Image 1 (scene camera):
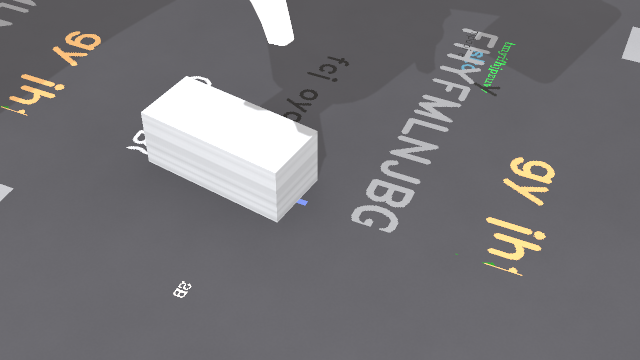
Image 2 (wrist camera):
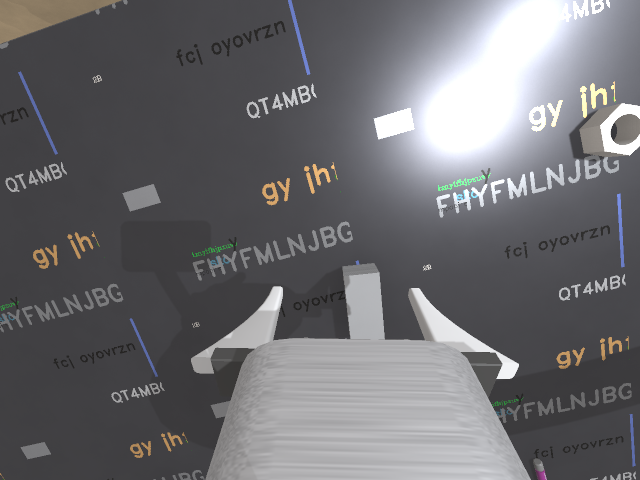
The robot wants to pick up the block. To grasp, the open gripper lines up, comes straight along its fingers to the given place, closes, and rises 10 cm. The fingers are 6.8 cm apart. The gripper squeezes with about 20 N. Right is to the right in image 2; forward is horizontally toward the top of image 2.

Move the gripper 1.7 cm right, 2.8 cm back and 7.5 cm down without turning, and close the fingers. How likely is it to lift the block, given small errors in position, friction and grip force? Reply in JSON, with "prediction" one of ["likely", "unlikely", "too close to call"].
{"prediction": "likely"}

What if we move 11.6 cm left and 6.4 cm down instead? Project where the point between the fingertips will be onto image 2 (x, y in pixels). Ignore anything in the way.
(190, 257)

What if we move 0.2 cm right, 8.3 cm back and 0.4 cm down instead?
(345, 413)

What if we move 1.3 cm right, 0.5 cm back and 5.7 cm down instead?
(357, 267)

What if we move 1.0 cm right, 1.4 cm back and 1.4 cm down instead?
(360, 304)

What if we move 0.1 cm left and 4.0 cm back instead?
(341, 357)

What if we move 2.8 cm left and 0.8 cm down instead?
(294, 285)

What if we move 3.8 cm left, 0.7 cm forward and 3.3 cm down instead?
(284, 261)

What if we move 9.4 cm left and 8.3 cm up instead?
(8, 411)
